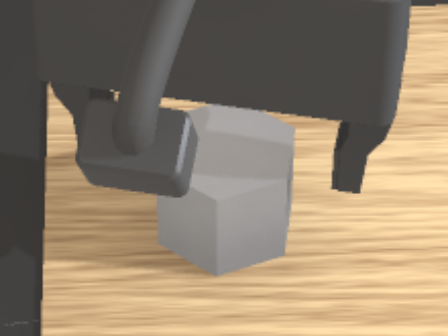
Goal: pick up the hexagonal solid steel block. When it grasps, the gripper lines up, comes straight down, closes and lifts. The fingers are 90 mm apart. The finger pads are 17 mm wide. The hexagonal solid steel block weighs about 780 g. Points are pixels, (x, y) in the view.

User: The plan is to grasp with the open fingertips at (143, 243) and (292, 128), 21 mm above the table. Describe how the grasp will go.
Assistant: It's held firmly, and lifts cleanly.
